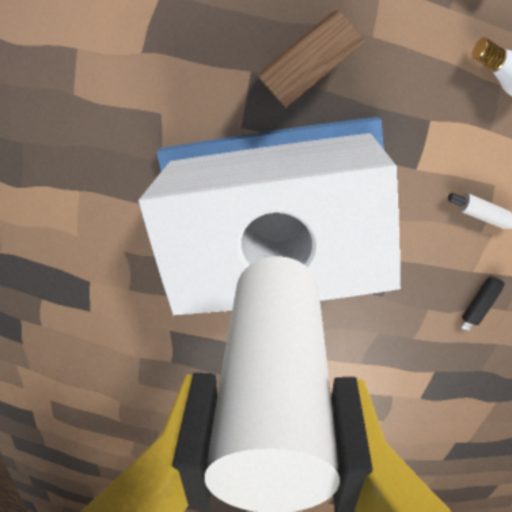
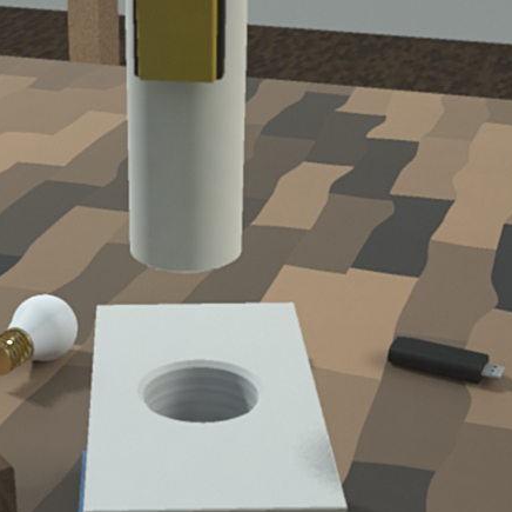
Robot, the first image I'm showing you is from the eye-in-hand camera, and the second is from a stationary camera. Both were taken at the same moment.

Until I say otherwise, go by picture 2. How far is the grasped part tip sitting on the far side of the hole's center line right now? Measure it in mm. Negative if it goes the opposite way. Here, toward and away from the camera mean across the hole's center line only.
1
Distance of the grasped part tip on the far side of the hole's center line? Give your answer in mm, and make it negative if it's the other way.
1
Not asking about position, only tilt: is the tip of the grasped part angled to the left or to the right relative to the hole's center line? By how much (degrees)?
0°
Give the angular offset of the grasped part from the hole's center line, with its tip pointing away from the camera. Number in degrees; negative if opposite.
0
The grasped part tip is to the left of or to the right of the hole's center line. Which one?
Left
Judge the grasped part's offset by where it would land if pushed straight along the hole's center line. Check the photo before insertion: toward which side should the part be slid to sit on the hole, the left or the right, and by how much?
The right, 4 mm
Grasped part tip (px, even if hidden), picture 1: [277, 290]
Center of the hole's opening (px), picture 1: [276, 247]
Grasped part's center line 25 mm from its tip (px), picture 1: [275, 337]
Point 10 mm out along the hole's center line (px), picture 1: [276, 258]
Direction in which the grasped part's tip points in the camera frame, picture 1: [0.00, -0.35, 0.94]
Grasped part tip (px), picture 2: [185, 252]
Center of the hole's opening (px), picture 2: [200, 389]
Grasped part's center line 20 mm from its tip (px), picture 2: [185, 177]
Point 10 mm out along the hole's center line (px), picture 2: [201, 356]
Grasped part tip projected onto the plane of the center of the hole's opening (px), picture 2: [185, 387]
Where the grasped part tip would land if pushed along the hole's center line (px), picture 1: [278, 238]
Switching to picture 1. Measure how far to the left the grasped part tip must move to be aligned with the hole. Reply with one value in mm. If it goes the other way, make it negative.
1
